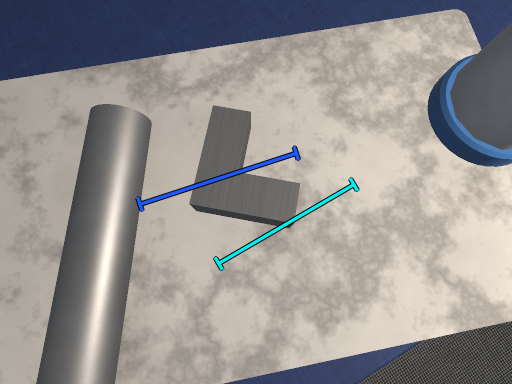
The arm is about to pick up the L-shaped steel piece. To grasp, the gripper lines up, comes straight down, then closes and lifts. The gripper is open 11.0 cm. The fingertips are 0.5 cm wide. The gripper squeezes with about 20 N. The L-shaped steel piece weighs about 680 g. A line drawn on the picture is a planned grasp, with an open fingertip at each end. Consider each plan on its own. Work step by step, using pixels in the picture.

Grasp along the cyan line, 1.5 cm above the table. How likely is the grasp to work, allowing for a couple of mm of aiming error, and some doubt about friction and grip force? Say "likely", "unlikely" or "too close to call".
Open fingertips: (218, 263) and (353, 184)
Way in: clear.
The fingers overlap it by 1.2 cm from their tips.
They meet a corner or a slope.
That's too steep for friction to hold.
Answer: unlikely

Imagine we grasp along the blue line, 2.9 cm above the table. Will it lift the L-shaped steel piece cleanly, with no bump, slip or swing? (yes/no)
Open fingertips: (139, 204) and (296, 153)
Way in: a finger hits the solid steel rod at (121, 203).
Answer: no
